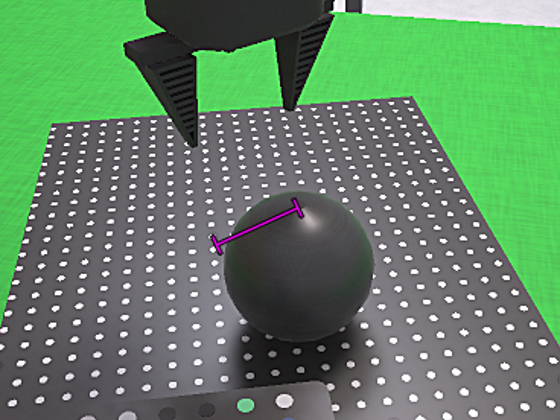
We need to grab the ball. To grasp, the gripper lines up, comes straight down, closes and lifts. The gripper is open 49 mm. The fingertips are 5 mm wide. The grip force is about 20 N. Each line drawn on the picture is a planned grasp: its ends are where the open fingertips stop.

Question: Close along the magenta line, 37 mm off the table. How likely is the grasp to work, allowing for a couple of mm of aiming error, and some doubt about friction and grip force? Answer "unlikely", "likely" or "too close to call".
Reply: unlikely
